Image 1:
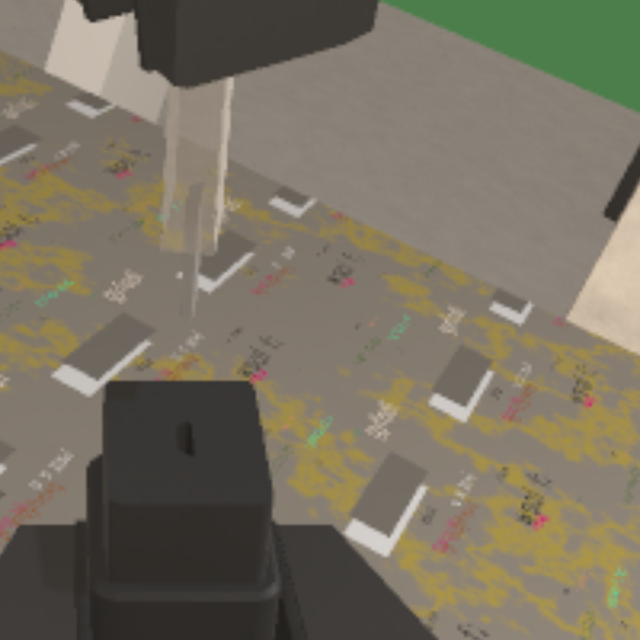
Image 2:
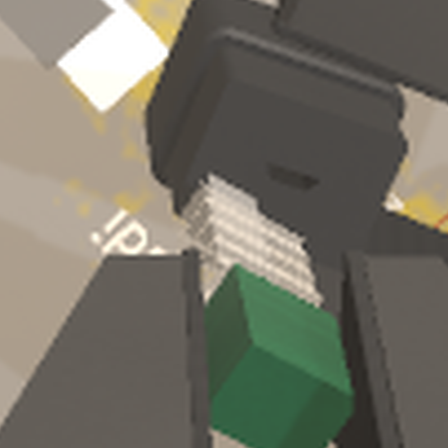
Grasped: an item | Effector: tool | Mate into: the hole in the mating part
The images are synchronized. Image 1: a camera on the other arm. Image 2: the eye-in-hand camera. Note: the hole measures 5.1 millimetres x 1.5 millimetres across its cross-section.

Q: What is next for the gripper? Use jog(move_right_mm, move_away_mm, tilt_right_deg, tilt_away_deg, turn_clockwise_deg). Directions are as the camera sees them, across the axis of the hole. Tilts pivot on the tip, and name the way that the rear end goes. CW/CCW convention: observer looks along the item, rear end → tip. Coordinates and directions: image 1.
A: jog(0.5, -7.3, 0, 0, -10)
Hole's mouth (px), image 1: (184, 438)
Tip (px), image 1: (187, 307)
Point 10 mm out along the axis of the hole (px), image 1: (190, 349)
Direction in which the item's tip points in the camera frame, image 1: [0.00, 0.81, 0.59]
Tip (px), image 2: (228, 191)
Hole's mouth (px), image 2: (291, 178)
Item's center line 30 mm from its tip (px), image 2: (265, 353)
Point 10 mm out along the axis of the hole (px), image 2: (304, 222)
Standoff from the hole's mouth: 0.0096 m
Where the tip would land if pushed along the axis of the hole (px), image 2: (218, 150)
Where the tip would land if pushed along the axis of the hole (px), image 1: (182, 390)
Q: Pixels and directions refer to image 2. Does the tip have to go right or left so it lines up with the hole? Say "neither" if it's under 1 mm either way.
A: Right
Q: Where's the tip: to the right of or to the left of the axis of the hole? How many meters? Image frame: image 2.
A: Left, 0.0057 m
